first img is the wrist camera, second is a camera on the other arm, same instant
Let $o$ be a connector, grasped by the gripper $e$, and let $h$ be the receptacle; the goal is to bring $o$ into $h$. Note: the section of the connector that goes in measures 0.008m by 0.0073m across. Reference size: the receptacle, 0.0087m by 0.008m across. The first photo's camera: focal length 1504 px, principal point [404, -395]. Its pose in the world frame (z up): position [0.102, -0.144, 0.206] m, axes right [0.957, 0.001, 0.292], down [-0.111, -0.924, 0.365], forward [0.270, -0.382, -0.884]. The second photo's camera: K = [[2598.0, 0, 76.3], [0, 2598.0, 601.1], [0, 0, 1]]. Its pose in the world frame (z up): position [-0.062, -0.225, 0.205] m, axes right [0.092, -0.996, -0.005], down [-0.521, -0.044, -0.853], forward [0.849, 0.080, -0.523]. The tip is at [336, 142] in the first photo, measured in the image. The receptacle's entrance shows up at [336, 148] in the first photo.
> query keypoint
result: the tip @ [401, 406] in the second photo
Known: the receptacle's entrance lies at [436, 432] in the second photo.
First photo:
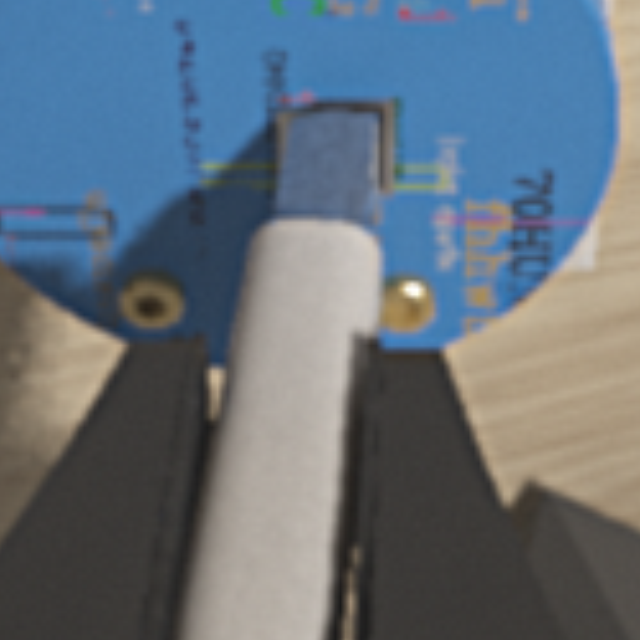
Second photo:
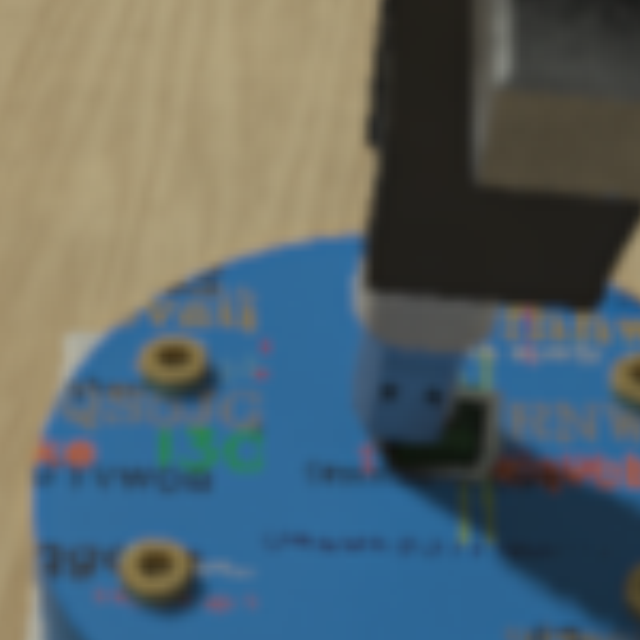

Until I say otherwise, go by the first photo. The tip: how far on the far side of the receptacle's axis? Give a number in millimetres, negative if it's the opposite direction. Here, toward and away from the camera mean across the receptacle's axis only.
-3
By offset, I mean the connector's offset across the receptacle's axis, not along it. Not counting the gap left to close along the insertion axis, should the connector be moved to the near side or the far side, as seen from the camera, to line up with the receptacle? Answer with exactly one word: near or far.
far
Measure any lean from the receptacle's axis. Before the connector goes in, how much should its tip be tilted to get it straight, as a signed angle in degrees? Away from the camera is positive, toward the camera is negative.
+5°
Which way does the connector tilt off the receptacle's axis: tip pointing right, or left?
Right
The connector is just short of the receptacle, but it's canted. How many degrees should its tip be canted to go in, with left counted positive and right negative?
+3°
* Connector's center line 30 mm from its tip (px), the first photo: [281, 492]
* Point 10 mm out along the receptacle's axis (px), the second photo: [445, 342]
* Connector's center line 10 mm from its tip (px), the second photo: [420, 322]
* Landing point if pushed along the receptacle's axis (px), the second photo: [399, 429]
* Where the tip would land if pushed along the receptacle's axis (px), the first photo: [338, 121]
